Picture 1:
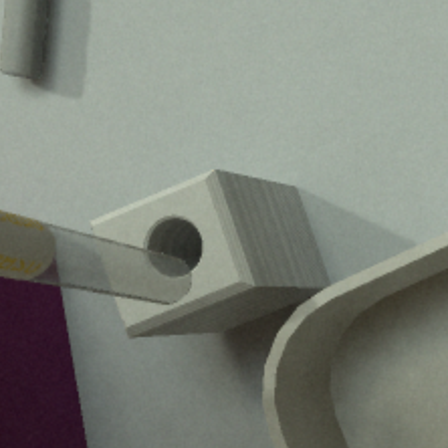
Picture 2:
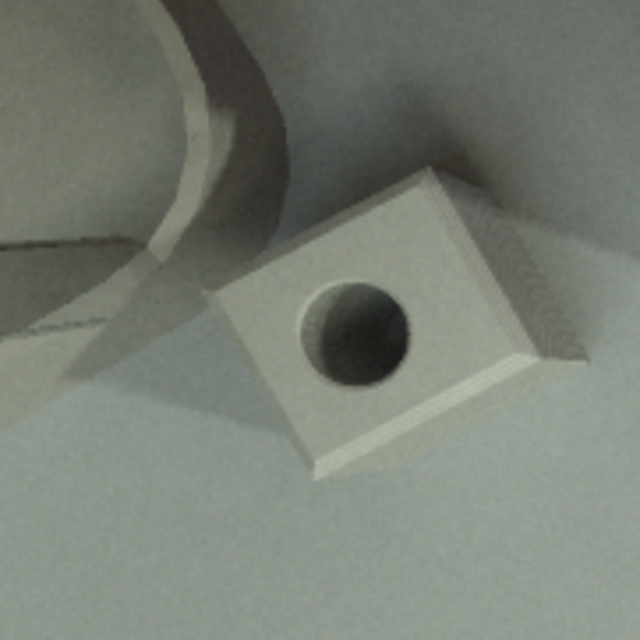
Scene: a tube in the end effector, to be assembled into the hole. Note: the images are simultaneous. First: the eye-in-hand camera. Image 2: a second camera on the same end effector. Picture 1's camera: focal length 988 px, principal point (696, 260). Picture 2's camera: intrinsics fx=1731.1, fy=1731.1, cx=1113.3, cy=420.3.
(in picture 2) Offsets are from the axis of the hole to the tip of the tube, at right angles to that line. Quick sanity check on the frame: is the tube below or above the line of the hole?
Above

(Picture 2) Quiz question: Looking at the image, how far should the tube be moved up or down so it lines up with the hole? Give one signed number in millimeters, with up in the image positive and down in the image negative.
-3.1 mm

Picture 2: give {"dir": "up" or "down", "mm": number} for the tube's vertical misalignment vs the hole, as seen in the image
{"dir": "up", "mm": 3.1}

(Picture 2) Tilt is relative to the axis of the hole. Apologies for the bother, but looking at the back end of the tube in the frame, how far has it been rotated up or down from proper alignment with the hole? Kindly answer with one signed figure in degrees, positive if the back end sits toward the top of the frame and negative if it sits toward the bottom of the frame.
-7°

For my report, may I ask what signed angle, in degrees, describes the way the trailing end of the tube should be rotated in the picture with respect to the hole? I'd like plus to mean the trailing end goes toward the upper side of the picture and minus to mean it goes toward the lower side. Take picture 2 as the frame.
+7°

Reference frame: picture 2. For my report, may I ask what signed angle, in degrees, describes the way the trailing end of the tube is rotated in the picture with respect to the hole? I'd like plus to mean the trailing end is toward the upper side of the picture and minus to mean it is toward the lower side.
-7°

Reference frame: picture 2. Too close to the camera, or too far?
Too far.

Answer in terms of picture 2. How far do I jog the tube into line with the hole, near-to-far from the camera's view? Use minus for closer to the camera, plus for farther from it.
-15.3 mm

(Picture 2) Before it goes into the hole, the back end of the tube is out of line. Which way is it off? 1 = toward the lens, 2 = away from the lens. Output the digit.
2

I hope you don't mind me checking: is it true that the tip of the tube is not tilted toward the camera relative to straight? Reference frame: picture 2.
No
